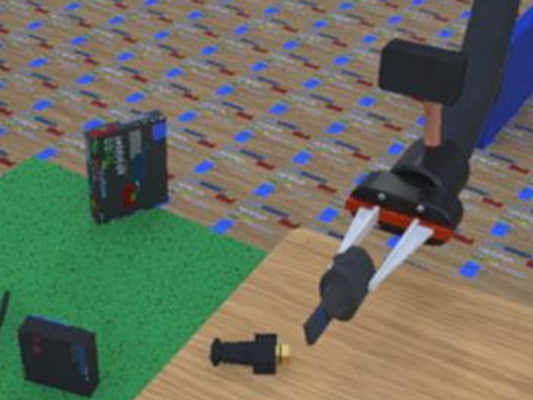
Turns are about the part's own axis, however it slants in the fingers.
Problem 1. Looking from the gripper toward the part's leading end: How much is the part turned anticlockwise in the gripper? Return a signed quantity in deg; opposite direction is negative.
-15.7

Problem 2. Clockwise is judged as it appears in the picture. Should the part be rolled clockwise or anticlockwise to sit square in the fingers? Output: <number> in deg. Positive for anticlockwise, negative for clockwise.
-15.7

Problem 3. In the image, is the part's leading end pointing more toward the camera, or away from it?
toward

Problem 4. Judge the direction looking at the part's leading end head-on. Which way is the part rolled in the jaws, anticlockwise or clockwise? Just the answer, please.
anticlockwise
